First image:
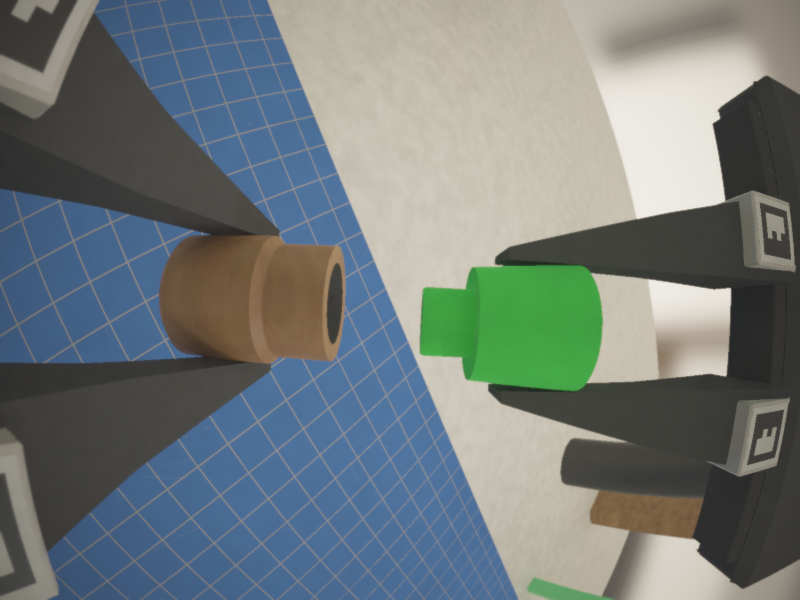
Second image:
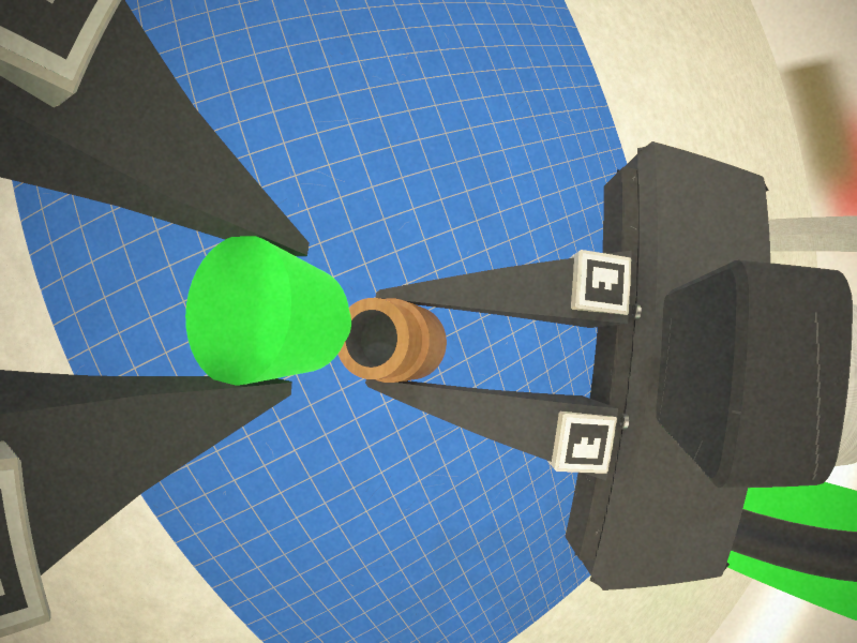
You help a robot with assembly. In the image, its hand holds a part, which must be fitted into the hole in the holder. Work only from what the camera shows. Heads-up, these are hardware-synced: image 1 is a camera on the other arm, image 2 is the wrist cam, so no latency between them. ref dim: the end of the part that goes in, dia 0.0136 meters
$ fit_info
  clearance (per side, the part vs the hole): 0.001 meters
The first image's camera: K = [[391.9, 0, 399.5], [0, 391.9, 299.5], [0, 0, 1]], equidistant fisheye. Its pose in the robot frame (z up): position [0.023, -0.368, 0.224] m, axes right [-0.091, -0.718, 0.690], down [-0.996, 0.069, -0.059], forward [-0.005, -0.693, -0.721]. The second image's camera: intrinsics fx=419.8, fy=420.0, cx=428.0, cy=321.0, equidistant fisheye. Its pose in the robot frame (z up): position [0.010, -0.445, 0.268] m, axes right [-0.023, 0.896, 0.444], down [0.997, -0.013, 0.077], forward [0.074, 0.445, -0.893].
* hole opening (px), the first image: [335, 303]
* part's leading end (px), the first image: [421, 321]
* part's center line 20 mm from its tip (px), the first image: [520, 325]
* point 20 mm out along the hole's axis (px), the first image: [441, 309]
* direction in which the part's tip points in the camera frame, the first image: [-1.00, -0.05, 0.02]
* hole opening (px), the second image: [370, 338]
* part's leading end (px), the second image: [327, 323]
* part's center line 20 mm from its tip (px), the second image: [274, 315]
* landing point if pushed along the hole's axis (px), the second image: [359, 328]
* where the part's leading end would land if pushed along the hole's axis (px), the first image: [338, 316]
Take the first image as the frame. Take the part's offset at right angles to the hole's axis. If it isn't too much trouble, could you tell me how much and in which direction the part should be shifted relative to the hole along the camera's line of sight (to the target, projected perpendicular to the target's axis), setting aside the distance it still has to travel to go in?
3.7 mm toward the camera
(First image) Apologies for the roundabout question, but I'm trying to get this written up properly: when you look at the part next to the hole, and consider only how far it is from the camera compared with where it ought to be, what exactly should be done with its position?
Move it closer to the camera
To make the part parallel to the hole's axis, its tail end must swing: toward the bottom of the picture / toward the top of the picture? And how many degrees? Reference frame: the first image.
0°
